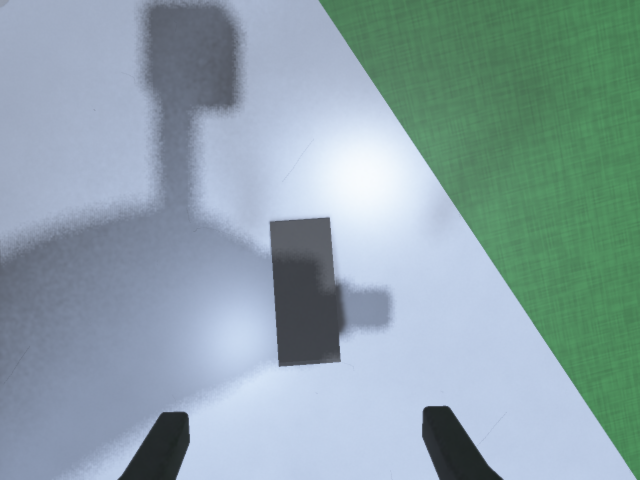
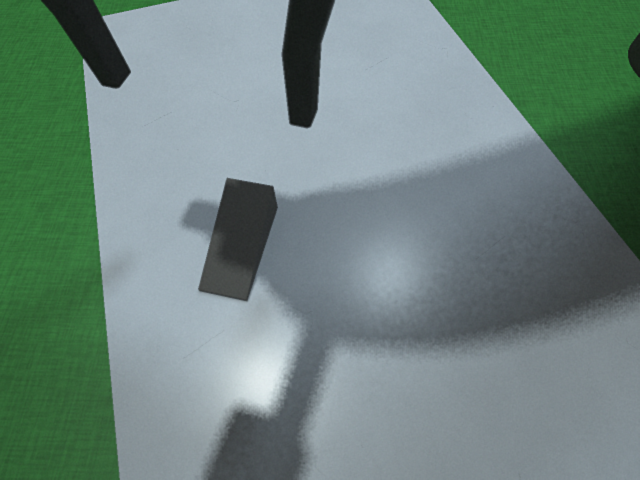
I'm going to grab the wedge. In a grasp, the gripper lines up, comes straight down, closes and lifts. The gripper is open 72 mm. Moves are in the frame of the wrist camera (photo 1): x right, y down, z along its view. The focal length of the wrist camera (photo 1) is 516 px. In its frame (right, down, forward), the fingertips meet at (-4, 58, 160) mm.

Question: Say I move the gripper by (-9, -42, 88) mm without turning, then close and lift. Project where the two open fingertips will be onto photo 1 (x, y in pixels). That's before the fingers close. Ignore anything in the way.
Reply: (218, 272) and (368, 270)

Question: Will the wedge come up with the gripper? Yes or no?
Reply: Yes
